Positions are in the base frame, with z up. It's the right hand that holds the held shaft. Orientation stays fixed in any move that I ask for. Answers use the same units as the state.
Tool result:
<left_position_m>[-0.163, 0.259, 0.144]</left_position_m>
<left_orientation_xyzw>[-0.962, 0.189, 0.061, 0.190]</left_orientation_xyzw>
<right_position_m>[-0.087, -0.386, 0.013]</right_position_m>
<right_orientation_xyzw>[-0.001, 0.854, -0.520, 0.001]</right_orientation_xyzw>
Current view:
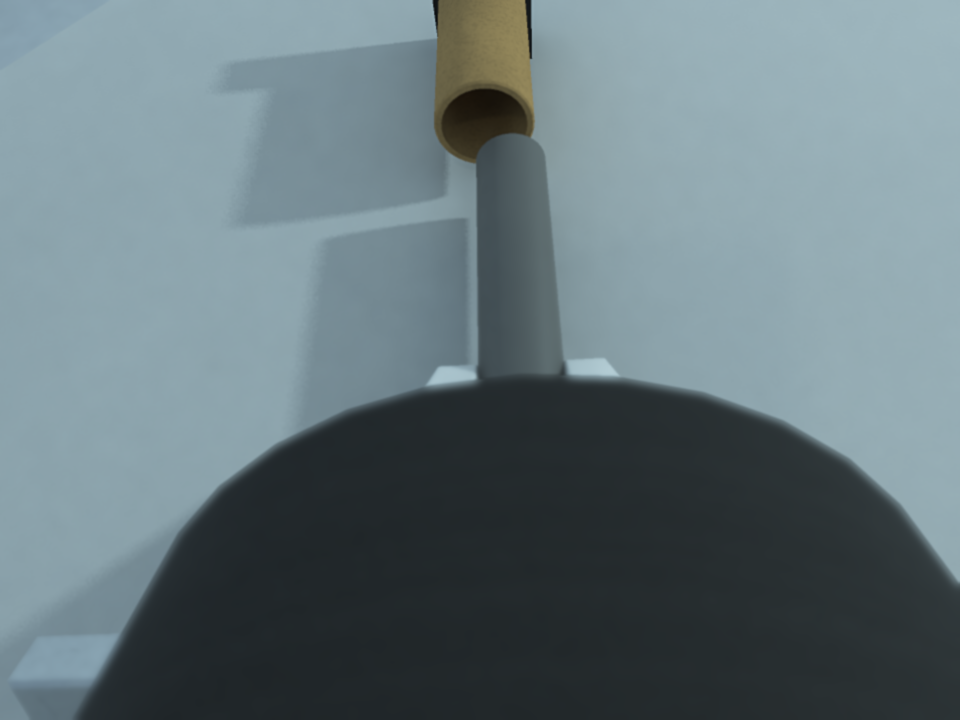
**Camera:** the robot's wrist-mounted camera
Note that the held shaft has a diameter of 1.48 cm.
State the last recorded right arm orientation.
[-0.001, 0.854, -0.520, 0.001]
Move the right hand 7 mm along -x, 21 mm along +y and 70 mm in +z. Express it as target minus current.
[-0.007, 0.021, 0.070]
